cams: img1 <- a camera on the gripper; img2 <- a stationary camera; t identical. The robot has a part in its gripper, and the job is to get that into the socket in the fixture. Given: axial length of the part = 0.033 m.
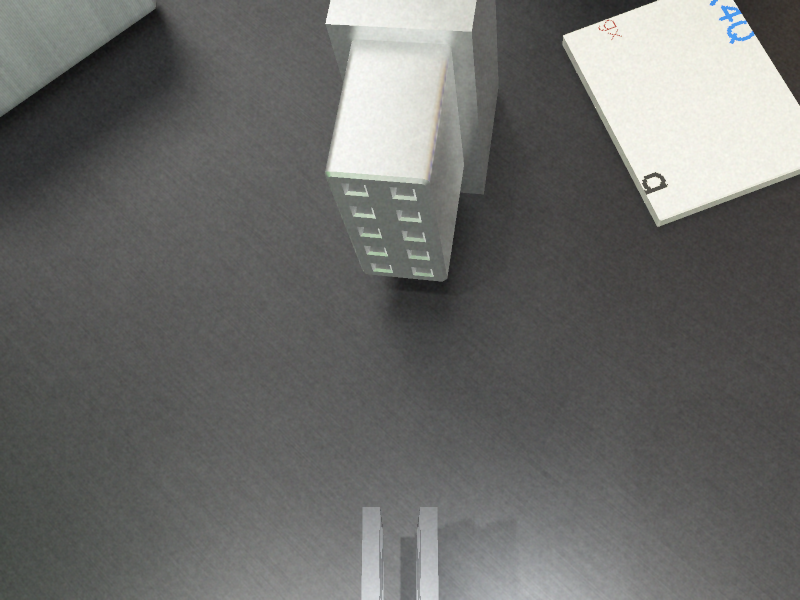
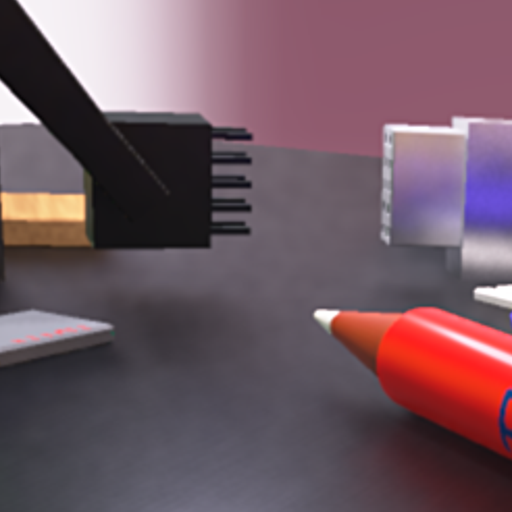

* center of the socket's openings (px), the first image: (391, 234)
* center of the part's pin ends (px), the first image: (400, 523)
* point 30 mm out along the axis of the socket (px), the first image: (345, 501)
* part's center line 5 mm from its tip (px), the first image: (400, 575)
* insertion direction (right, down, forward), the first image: [0.15, -0.93, 0.35]
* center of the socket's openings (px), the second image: (386, 185)
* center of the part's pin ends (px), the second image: (247, 181)
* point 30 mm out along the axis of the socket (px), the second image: (252, 180)
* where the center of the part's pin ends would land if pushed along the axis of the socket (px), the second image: (391, 186)
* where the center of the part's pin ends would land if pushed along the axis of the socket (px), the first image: (443, 237)
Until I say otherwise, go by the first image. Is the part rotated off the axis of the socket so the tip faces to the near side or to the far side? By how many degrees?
far side, 0.8°
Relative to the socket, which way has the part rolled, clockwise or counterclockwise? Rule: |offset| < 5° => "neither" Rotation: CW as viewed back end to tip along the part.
clockwise
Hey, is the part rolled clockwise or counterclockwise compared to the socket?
clockwise
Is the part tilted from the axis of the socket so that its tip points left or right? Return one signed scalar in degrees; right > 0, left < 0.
-8.7
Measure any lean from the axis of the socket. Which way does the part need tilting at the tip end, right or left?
Right
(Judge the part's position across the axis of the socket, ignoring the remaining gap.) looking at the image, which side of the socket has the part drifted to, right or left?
right
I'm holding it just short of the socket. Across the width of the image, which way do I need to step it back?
To the left.
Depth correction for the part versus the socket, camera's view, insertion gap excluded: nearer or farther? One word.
farther
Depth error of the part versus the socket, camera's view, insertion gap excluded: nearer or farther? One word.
nearer
